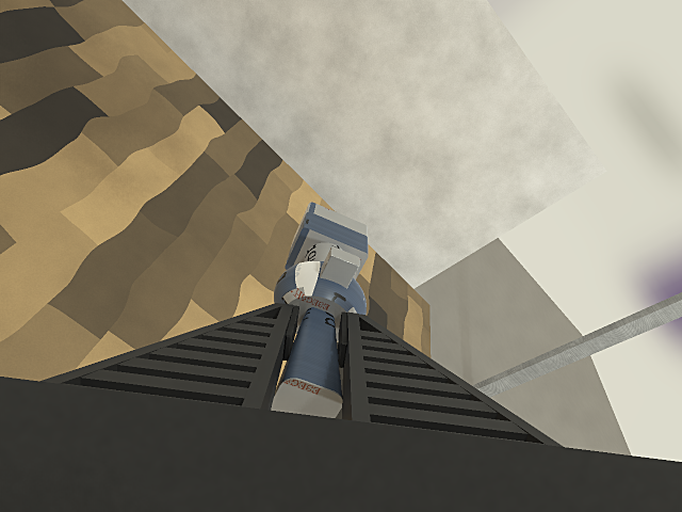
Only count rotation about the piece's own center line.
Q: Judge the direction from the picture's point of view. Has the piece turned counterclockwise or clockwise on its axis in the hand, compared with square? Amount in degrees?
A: clockwise, 17°
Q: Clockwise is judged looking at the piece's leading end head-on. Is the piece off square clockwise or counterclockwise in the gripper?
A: counterclockwise
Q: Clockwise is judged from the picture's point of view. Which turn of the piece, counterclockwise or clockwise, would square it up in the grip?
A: counterclockwise
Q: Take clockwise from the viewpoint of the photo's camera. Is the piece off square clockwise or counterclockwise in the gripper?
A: clockwise
